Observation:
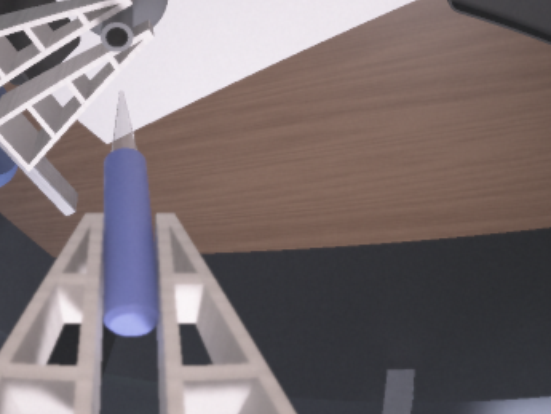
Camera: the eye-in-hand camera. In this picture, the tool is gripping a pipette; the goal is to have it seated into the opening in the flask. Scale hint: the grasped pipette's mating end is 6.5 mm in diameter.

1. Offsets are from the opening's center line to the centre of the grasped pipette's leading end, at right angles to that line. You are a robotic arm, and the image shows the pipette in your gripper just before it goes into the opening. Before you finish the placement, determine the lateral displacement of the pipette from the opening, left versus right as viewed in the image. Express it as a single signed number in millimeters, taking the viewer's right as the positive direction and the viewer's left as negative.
+2 mm

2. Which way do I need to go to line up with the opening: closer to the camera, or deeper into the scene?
Closer to the camera.
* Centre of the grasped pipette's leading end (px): (121, 92)
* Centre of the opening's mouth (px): (116, 37)
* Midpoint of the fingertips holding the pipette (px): (129, 229)
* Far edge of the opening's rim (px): (116, 47)
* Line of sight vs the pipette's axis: 31.7 degrees
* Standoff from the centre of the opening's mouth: 28 mm
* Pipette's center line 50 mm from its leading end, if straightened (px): (117, 230)
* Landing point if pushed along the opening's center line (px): (122, 48)
